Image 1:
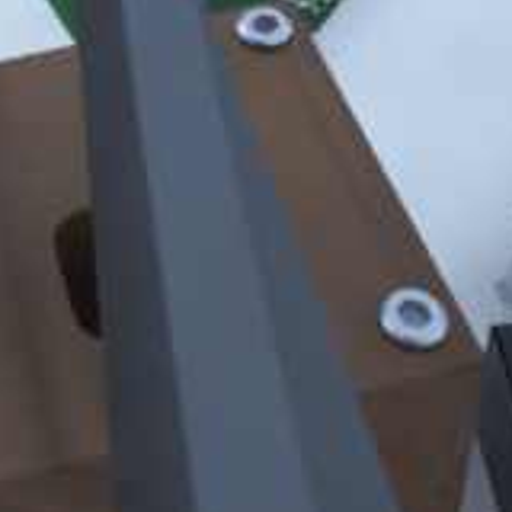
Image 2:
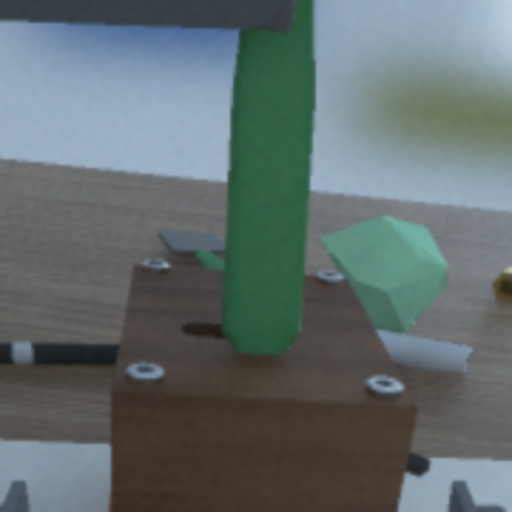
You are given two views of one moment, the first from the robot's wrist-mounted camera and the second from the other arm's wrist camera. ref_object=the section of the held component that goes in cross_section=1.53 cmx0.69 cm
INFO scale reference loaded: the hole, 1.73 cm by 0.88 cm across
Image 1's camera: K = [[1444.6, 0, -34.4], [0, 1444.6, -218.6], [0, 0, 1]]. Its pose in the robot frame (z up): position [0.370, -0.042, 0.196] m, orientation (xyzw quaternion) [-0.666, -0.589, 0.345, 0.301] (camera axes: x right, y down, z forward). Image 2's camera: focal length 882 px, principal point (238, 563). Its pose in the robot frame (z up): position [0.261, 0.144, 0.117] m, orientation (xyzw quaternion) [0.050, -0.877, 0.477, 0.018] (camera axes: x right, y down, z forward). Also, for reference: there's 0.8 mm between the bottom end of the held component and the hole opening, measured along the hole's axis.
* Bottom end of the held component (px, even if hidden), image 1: (208, 188)
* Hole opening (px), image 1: (102, 272)
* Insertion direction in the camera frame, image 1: [0.10, 0.81, 0.58]
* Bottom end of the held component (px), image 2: (259, 353)
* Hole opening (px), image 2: (221, 331)
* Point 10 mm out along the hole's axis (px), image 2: (224, 282)
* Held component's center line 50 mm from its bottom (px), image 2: (275, 68)
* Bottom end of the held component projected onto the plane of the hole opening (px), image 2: (259, 357)
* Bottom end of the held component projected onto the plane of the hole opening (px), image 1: (208, 193)
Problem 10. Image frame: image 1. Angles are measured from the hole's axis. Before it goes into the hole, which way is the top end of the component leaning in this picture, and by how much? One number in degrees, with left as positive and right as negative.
18°
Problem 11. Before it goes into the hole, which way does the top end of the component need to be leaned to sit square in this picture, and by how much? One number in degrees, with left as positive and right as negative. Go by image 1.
-18°
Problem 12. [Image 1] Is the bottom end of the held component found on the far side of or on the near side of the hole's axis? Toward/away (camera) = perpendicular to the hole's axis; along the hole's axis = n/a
Far side
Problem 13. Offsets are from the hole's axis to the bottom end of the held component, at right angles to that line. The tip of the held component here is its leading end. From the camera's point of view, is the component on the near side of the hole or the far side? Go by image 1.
The far side.
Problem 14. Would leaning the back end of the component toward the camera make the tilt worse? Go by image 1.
Yes
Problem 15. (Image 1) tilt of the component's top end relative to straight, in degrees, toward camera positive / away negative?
+6°
